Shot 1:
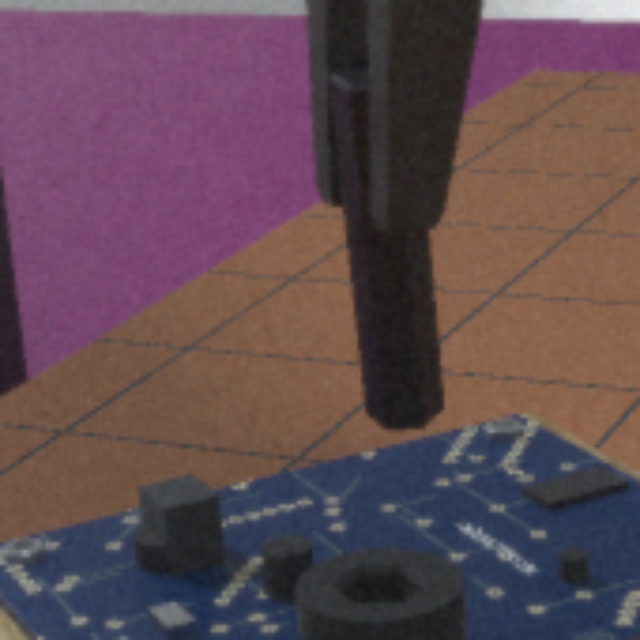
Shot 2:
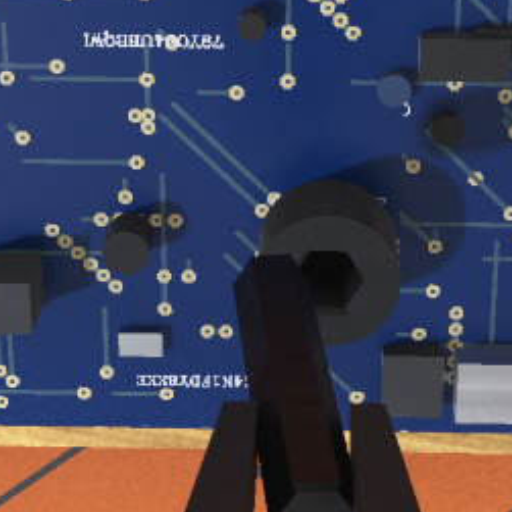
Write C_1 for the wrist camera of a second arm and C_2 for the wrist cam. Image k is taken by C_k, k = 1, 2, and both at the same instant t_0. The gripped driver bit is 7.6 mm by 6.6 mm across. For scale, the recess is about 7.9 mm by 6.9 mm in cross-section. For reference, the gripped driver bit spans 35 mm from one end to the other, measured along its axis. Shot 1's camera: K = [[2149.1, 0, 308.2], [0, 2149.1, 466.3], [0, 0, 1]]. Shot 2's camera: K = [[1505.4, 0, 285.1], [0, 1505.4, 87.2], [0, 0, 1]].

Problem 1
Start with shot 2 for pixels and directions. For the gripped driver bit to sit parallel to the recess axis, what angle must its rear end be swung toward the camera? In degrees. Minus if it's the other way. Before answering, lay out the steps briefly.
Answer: If it were straight, the gripped driver bit would be seen about 27° from end-on
It's seen about 33° from end-on
Its rear end leans 33 - 27 = 6° away from the camera, so its tip points toward the camera
=> 6
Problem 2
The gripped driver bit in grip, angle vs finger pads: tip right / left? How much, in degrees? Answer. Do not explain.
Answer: Left, 8°
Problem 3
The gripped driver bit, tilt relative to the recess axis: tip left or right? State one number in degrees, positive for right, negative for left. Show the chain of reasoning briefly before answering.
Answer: Tip at [270, 280]
30 mm back along its center line: [308, 480]
If it were straight, that would be at [259, 447]
The difference has a component of 49.3 px right
At about 12.27 px/mm, that's 49.3 / 12.27 = 4.0 mm
Its rear end leans asin(4.0 / 30) = 8° that way, so its tip points left
=> -8
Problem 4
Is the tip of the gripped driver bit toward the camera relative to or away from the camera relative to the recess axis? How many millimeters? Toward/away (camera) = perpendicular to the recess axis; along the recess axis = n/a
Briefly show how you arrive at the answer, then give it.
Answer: Shot 2: tip at [270, 280], recess at [328, 282]
Shot 1: tip at [405, 414], recess at [379, 583]
Let g be the gap along the axis, d the offset away from shot 2's camera, and s the offset to the right in shot 2
s ≈ -6.1 mm
In shot 2 it looks -0.3 mm out along the axis: 0.45 g + 0.89 d + 0.04 s = -0.3
In shot 1 it looks 15.8 mm out along the axis: 0.9 g - 0.19 d - 0.38 s = 15.8
Solving: g = 13.5 mm, d = -6.9 mm
=> Toward, 6.9 mm
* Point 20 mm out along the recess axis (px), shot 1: [367, 383]
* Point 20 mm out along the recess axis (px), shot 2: [329, 375]
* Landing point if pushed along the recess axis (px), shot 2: [273, 224]
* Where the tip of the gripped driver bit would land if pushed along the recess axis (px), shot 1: [413, 544]
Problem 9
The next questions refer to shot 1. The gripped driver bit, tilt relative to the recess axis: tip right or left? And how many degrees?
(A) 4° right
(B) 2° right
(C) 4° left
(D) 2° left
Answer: B
